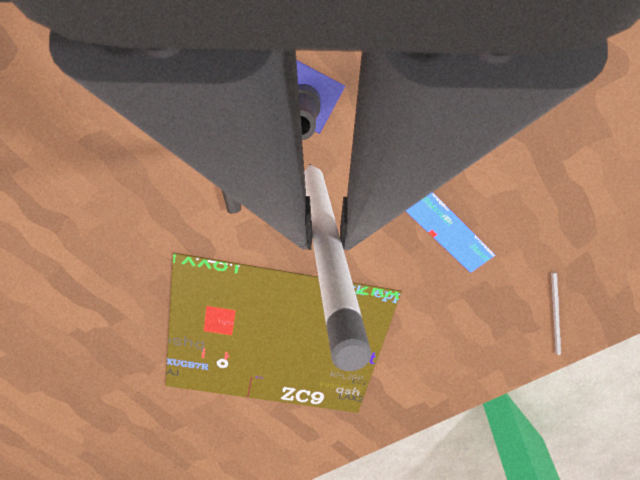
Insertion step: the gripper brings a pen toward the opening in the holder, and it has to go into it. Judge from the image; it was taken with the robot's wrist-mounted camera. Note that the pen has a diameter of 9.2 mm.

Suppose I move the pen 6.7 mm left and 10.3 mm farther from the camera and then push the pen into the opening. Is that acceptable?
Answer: No. That move goes the wrong way. Tilt the pen's rear end 5 degrees left and 7 degrees farther from the camera, pivoting on its leading end. Move the pen 6.7 mm left and 10.3 mm closer to the camera. Then slide it straight in.

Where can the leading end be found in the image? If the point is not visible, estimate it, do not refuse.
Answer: (310, 164)

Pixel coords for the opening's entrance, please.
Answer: (300, 125)

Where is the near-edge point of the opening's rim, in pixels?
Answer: (301, 115)

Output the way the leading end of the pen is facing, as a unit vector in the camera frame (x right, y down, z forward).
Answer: [-0.10, -0.43, 0.90]

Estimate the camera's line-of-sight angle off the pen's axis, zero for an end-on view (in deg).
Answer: 18 degrees

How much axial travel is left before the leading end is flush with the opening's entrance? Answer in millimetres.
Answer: 24.2 mm

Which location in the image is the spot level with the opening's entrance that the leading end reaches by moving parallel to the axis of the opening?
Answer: (311, 145)

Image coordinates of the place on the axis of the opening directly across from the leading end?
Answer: (298, 143)
